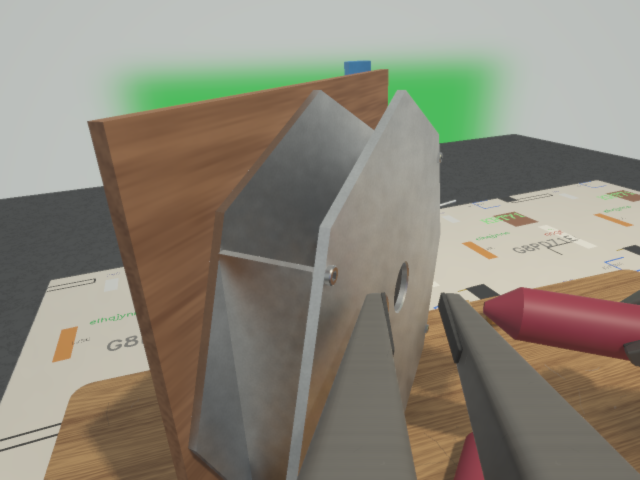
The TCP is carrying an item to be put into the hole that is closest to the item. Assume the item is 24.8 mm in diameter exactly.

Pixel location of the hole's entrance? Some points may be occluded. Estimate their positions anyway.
(401, 287)

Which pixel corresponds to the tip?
(483, 307)

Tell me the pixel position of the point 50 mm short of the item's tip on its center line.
(601, 327)

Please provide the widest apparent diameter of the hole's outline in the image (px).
49 px

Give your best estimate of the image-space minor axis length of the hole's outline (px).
11 px

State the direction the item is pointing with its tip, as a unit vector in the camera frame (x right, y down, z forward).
[-0.96, -0.14, 0.26]

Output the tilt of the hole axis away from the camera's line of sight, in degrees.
77 deg

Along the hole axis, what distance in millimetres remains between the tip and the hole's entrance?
41.1 mm

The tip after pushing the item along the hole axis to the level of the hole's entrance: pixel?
(399, 290)

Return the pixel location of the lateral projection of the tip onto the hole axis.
(484, 303)

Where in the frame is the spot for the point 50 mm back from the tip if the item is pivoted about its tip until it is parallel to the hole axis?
(607, 331)

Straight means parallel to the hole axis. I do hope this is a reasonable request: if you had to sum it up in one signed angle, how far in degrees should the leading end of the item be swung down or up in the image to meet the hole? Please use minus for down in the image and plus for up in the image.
+2°

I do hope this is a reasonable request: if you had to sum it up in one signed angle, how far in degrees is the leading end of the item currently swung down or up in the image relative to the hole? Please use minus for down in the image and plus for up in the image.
-2°

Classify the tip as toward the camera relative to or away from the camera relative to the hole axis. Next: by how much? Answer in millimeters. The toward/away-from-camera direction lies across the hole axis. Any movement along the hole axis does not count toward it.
Hard to tell from this view: probably between 9.0 mm toward and 2.0 mm away. I'd look again from closer, or from another side.

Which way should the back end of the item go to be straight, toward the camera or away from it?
Toward the camera, by 9°.

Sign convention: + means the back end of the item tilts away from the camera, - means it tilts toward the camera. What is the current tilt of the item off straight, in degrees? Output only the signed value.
+9
